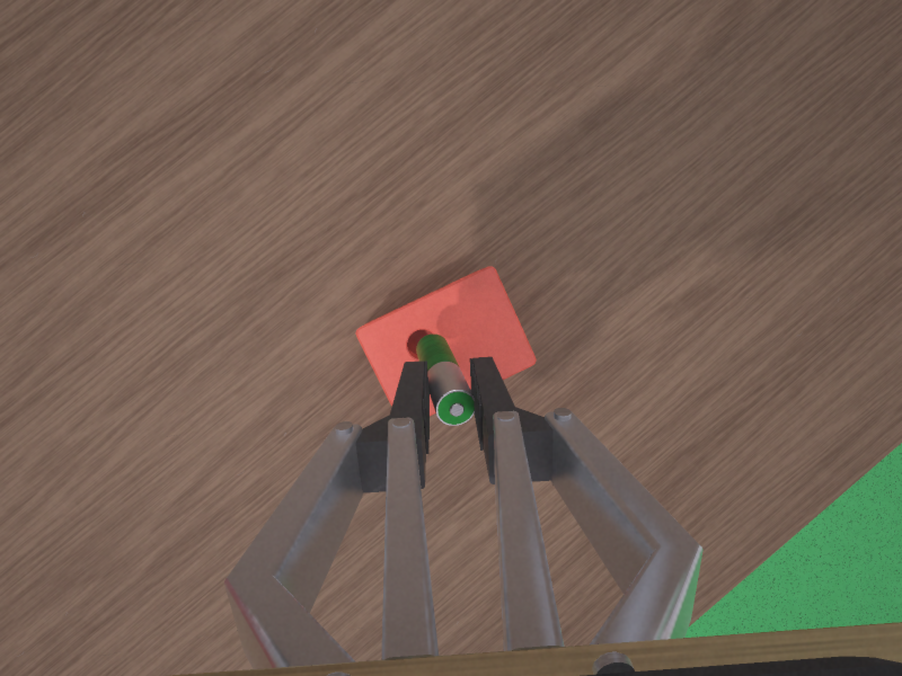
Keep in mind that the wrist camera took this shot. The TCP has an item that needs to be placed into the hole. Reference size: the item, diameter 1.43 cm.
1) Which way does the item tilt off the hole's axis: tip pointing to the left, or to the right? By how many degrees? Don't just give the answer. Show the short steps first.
Tip at [432, 348]
50 mm back along its center line: [456, 408]
If it were straight, that would be at [442, 364]
The difference has a component of 15.2 px to the right
At about 2.97 px/mm, that's 15.2 / 2.97 = 5.1 mm
Its rear end leans asin(5.1 / 50) = 6° that way, so its tip points to the left
Final answer: left, 6°

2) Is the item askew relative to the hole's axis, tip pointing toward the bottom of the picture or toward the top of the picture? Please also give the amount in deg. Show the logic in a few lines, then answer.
Tip at [432, 348]
50 mm back along its center line: [456, 408]
If it were straight, that would be at [442, 364]
The difference has a component of 46.0 px toward the bottom of the picture
At about 2.95 px/mm, that's 46.0 / 2.95 = 15.6 mm
Its rear end leans asin(15.6 / 50) = 18° that way, so its tip points toward the top of the picture
Final answer: up, 18°
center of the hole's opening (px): [422, 344]
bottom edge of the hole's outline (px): [422, 360]
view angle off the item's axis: 26°

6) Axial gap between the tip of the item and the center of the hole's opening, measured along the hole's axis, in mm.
Can't tell exactly when looking along the axis: roughly 11 to 34 mm. A side view would settle it.
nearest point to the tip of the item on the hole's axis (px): [424, 349]
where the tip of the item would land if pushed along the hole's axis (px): [429, 343]
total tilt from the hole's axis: 19°
